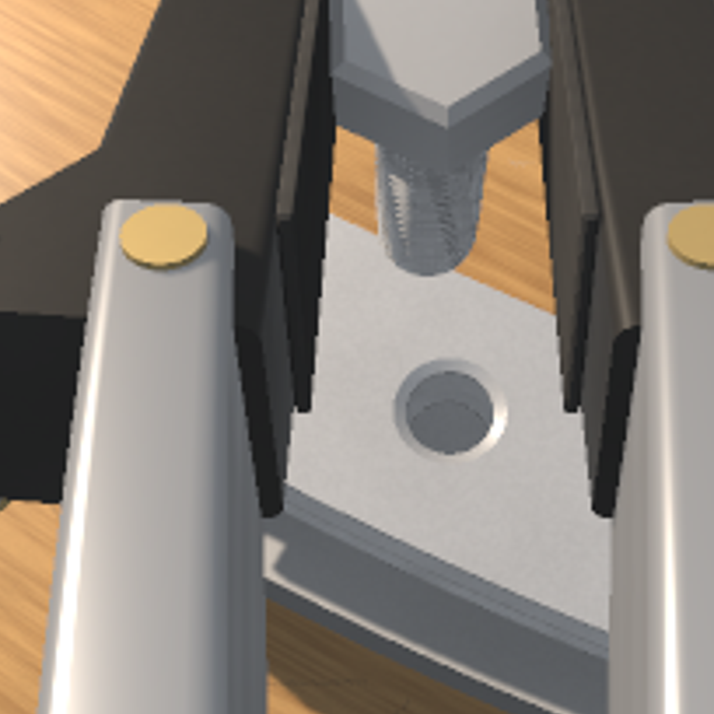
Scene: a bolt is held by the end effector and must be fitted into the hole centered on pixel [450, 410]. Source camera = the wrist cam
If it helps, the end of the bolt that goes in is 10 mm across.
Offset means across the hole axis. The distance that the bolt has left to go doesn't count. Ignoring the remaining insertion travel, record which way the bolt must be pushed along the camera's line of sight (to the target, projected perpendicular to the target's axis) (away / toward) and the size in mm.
Toward, 9.7 mm

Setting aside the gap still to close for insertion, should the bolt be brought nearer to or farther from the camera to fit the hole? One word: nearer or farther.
nearer

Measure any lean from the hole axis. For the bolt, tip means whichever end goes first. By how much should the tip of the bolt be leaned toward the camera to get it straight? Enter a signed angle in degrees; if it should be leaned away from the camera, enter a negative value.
2°

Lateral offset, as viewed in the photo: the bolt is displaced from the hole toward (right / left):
Left

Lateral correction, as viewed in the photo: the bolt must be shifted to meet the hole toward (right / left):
Right

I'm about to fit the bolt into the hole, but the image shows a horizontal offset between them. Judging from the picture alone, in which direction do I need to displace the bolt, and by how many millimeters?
Right, 3.1 mm.
